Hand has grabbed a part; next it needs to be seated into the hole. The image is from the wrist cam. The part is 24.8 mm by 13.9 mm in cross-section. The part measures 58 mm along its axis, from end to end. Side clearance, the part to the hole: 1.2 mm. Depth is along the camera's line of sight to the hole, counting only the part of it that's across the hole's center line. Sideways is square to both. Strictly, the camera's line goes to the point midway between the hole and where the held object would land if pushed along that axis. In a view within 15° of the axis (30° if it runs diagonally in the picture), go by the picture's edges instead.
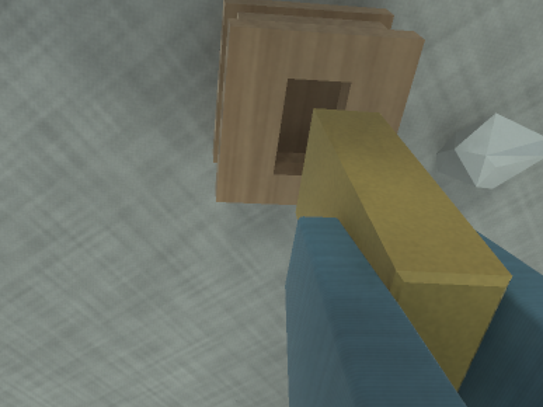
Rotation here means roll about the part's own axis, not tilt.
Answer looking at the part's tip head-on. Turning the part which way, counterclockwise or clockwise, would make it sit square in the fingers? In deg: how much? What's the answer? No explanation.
0°

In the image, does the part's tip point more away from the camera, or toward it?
away
